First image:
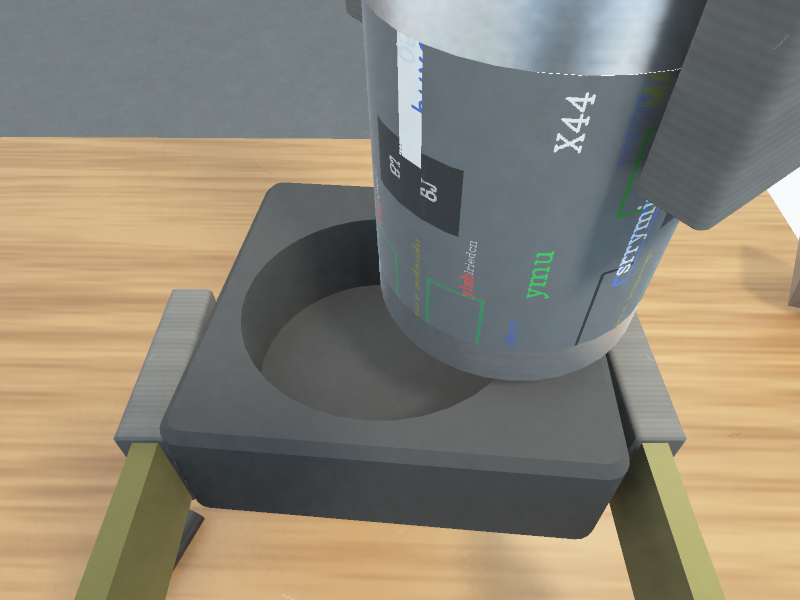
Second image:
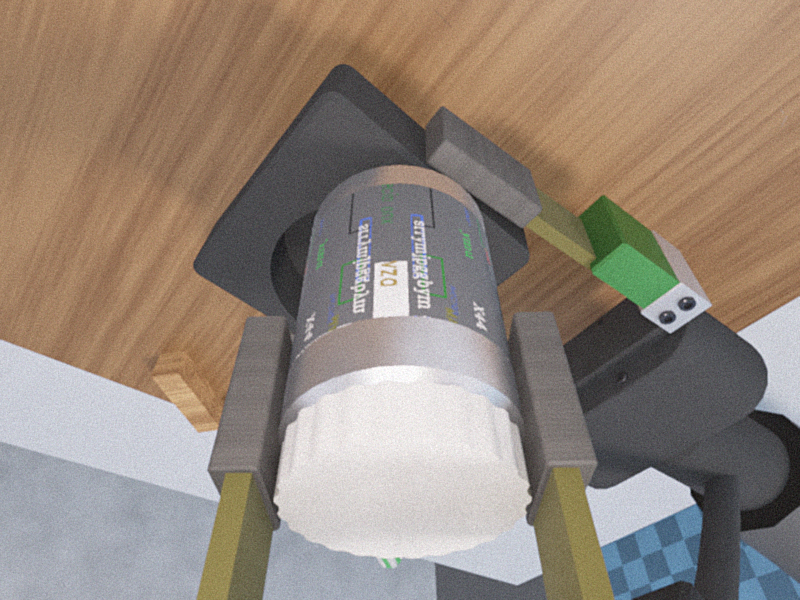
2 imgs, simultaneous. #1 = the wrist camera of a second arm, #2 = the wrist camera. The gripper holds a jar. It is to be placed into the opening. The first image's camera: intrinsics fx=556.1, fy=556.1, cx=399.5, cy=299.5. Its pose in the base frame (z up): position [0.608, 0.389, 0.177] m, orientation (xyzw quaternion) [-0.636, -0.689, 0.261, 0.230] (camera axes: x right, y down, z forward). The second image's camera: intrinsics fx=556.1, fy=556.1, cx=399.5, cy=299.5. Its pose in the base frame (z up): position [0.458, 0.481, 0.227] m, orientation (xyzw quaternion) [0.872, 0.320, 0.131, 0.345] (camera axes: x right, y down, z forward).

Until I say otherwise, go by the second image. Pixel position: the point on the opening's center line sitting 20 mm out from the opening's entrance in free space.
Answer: (351, 321)
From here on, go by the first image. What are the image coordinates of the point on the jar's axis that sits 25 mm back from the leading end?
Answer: (521, 186)
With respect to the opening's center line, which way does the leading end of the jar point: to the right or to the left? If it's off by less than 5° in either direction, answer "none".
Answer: none
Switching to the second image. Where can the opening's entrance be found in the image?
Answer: (358, 281)
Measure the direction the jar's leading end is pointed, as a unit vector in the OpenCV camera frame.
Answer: [-0.01, -0.69, 0.72]
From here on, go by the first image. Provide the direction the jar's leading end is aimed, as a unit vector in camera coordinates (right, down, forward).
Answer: [0.02, 0.65, 0.76]
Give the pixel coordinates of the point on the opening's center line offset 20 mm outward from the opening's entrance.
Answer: (380, 227)
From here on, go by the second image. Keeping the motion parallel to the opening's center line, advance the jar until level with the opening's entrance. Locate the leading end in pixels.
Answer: (399, 228)
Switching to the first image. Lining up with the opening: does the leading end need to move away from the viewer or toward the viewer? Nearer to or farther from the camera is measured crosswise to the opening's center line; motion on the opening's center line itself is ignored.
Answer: Toward
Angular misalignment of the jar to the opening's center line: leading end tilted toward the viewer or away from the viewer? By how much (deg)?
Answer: 5° away
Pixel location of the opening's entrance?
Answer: (382, 302)
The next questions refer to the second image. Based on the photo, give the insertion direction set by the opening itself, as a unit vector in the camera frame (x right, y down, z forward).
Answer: [0.05, -0.64, 0.77]
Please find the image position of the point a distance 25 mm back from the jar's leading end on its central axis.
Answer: (399, 293)
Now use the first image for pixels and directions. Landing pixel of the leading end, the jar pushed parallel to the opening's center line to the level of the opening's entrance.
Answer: (500, 297)
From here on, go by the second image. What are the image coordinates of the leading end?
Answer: (398, 237)
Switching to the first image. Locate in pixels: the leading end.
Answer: (503, 280)
